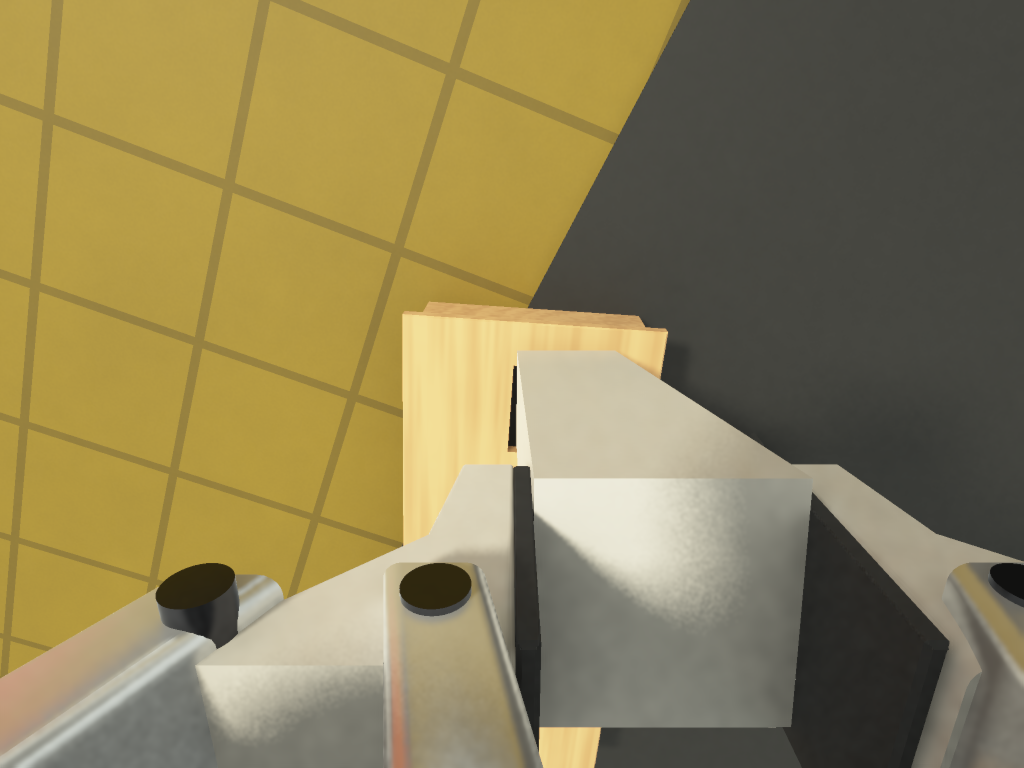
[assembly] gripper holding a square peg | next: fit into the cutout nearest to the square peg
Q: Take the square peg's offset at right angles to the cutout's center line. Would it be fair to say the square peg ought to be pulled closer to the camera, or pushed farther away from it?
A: pushed
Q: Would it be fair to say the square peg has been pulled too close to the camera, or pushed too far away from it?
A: pulled
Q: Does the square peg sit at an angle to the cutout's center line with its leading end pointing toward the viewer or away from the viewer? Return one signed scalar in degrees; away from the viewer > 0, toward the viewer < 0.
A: 12.3
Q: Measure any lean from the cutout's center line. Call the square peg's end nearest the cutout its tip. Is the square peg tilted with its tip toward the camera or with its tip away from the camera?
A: It's tilted 12.3° with its tip away from the camera.
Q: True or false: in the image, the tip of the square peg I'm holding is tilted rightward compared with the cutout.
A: False
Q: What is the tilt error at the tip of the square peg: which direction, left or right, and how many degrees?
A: Left, 3.5°
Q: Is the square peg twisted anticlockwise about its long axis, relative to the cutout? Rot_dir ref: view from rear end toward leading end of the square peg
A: Yes
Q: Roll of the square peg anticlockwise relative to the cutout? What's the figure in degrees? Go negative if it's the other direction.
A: 3.7
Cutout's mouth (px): [557, 413]
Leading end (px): [565, 398]
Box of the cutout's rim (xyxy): [507, 365, 610, 457]
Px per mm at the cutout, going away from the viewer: 3.5
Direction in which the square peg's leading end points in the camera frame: [0.00, -0.17, 0.99]
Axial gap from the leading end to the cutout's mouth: 5.1 mm
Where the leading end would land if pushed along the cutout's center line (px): [564, 391]
